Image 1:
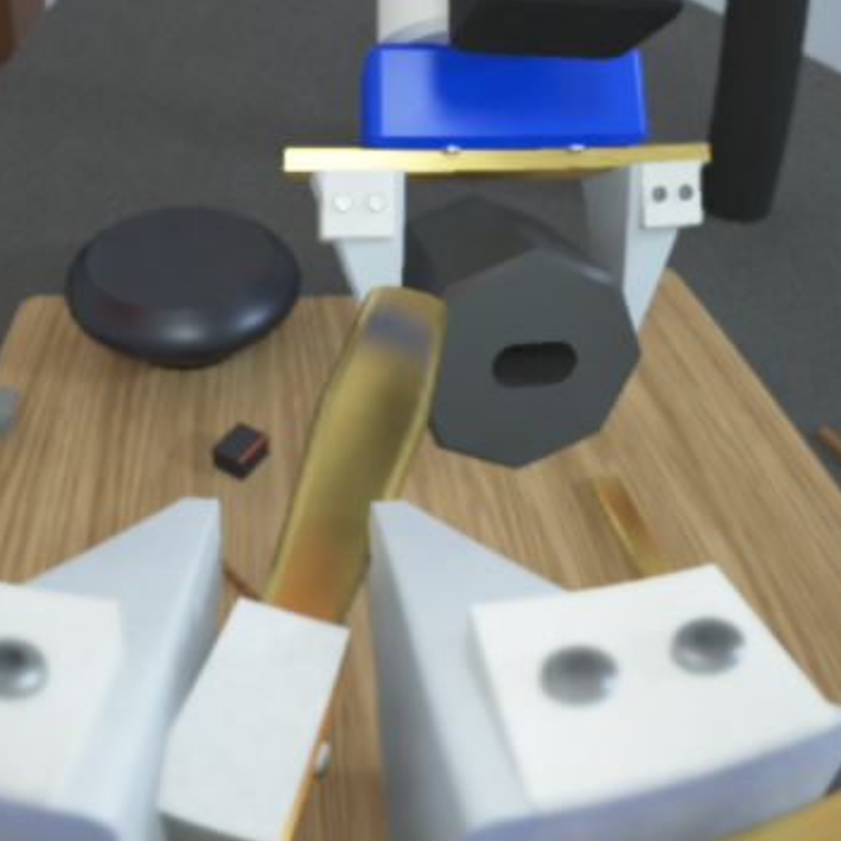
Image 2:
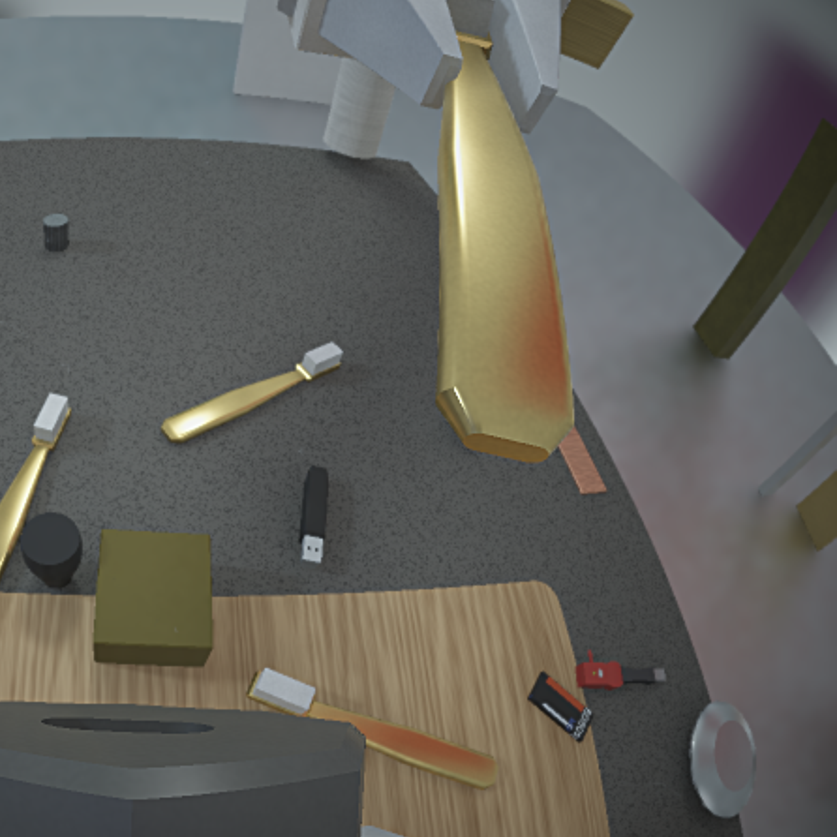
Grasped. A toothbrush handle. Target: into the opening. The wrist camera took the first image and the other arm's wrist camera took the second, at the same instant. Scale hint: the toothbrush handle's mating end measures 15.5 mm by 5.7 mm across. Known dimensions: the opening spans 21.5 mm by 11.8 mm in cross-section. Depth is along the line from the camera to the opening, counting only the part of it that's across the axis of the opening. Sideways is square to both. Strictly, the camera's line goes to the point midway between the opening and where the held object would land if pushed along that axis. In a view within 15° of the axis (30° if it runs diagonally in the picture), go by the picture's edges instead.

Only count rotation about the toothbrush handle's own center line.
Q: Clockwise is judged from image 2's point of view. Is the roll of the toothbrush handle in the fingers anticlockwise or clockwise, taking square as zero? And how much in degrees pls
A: 10° anticlockwise

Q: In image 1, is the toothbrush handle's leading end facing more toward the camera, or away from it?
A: Away
